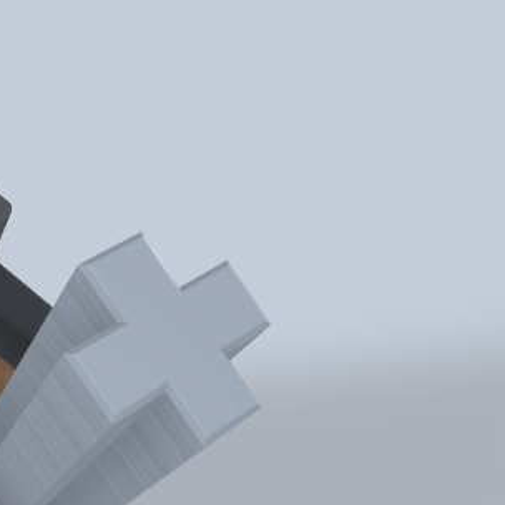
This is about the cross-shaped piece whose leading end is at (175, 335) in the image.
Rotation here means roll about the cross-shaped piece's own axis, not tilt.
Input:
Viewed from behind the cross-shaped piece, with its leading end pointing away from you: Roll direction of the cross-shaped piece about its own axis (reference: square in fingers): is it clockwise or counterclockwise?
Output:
Counterclockwise
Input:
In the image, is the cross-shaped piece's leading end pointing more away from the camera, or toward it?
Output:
Toward
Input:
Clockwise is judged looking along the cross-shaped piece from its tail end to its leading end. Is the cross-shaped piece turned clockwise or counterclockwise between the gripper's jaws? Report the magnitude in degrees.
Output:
Counterclockwise, 18°
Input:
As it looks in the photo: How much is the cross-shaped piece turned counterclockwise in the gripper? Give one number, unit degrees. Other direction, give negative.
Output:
-18
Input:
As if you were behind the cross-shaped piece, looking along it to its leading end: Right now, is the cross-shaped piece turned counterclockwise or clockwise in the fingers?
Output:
Counterclockwise
